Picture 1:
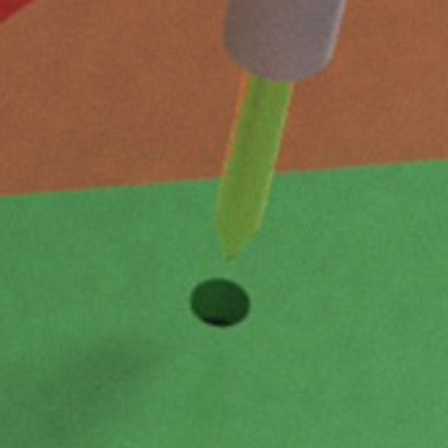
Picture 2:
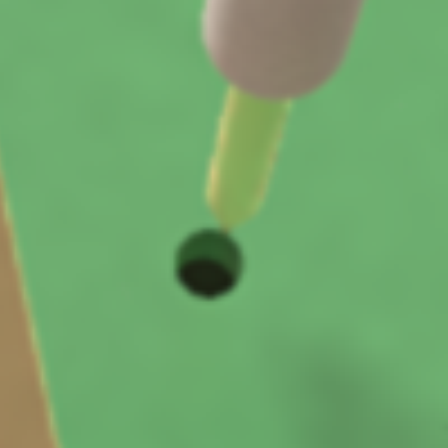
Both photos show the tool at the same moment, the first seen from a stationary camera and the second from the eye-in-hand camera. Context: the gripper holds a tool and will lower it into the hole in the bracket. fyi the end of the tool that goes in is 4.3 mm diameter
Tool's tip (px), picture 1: [228, 259]
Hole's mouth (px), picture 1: [220, 302]
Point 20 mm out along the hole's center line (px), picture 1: [244, 168]
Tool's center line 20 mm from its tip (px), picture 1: [258, 122]
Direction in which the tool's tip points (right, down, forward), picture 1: [-0.01, 0.62, 0.79]
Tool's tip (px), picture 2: [226, 228]
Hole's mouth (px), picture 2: [209, 264]
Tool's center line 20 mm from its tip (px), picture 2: [256, 109]
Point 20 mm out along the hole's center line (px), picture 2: [231, 161]
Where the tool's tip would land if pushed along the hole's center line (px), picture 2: [217, 265]
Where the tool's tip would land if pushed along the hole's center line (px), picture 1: [218, 308]
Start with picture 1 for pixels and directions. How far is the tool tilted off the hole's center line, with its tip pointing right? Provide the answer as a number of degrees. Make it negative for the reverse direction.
-1
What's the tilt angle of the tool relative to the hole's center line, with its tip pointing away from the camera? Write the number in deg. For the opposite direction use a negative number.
1
